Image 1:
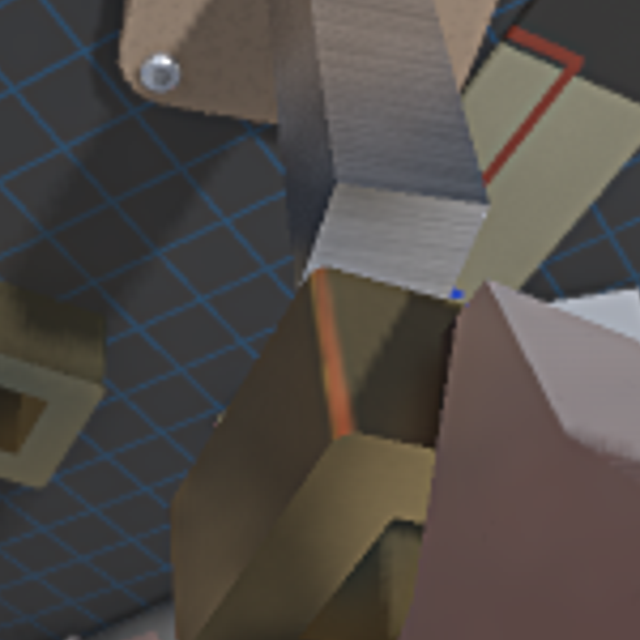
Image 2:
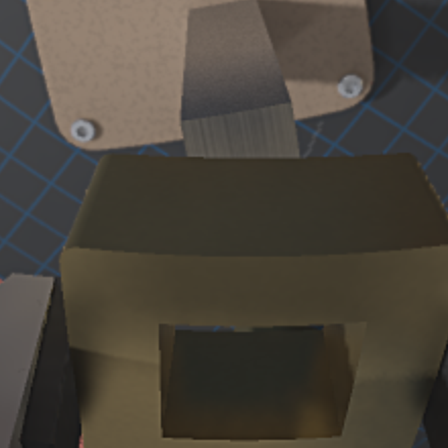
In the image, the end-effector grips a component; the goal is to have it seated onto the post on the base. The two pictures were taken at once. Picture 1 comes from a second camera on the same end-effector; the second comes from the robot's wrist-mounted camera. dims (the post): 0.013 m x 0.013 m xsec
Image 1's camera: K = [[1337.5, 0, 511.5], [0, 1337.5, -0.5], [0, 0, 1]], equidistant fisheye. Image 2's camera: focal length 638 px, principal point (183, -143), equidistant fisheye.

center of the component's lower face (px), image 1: (407, 438)
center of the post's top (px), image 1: (391, 252)
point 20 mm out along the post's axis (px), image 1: (428, 442)
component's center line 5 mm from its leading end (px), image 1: (418, 492)
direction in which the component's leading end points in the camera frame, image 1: [-0.21, -0.51, 0.83]
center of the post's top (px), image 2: (244, 160)
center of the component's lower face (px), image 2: (253, 279)
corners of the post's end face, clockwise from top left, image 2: (179, 121), (291, 102), (305, 194), (199, 213)
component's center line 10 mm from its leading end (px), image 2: (256, 354)
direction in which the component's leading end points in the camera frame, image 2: [0.07, -0.03, 1.00]
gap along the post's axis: 20.3 mm
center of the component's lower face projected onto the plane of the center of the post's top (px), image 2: (241, 174)
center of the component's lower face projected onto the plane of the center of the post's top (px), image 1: (372, 243)
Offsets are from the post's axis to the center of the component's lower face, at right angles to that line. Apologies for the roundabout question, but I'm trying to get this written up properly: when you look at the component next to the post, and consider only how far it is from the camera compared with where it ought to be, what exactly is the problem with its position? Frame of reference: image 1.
It's too close to the camera
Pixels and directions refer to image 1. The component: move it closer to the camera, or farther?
Farther
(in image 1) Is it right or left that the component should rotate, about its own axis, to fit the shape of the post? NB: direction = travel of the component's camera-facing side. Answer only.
left
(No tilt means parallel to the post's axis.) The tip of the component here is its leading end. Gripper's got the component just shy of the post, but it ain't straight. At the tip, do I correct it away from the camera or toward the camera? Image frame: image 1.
Toward
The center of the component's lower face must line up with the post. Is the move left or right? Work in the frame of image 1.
right
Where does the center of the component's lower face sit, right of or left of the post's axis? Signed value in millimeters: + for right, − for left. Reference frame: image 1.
-1.5
